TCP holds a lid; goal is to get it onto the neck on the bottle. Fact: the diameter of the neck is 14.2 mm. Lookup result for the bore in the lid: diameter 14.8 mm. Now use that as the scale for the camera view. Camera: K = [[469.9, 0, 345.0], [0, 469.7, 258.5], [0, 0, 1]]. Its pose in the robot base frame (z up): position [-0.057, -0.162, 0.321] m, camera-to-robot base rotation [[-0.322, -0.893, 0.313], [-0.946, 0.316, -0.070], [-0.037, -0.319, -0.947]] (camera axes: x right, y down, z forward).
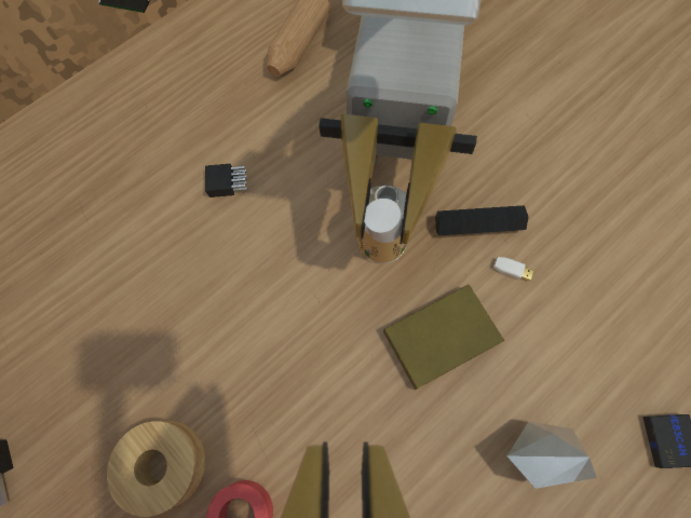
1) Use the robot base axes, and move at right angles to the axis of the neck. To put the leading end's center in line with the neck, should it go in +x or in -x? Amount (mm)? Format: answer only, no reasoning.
23 mm +x

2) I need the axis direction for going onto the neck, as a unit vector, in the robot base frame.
[0.00, 0.00, -1.00]

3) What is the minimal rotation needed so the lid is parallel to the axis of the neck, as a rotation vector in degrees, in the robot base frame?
[10, -5, 0]

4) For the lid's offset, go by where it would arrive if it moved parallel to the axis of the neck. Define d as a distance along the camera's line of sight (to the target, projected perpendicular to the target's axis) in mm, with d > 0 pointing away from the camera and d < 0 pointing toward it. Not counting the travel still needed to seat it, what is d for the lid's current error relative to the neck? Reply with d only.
-24

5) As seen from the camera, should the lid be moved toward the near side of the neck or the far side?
far

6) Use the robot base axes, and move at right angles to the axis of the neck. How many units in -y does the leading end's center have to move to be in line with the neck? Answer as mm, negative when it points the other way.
9

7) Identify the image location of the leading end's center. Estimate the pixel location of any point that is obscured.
(386, 226)

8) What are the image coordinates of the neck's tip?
(386, 195)

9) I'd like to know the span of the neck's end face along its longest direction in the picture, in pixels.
24

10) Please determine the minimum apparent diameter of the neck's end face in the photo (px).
22

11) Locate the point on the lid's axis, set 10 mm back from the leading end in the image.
(383, 218)

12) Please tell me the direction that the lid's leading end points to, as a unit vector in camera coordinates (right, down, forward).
[0.22, 0.33, 0.92]

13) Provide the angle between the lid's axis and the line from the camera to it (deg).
25

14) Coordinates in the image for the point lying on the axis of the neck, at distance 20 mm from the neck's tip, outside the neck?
(388, 179)

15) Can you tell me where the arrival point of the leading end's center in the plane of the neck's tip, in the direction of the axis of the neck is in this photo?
(385, 235)
